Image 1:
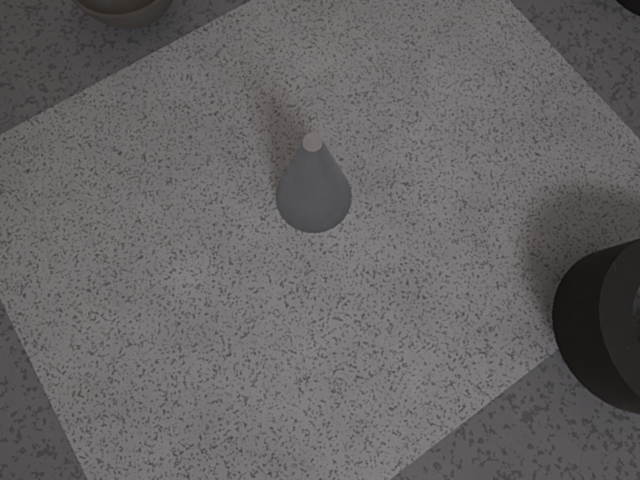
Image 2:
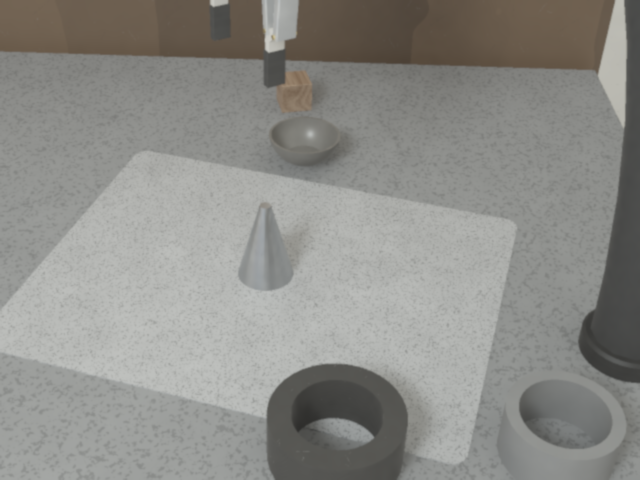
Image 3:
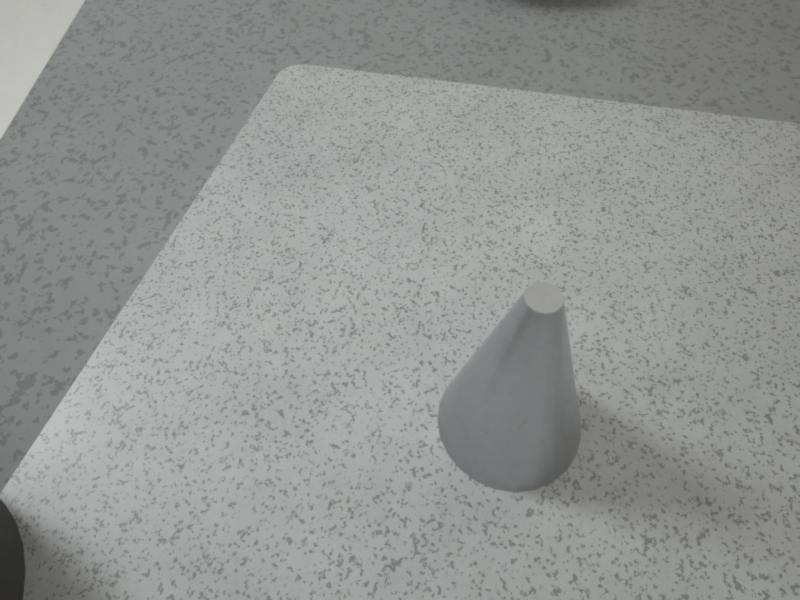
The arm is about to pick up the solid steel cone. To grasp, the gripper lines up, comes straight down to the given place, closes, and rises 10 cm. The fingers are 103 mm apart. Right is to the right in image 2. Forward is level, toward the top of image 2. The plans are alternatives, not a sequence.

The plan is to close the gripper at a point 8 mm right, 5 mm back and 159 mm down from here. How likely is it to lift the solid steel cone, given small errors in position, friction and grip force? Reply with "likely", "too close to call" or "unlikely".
unlikely

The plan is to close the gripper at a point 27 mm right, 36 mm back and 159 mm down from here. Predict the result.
A finger catches its edge, and pushes it aside.

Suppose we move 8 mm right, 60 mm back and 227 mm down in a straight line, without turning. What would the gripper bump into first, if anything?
The table

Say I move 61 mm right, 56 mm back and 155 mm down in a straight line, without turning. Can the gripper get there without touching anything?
Yes
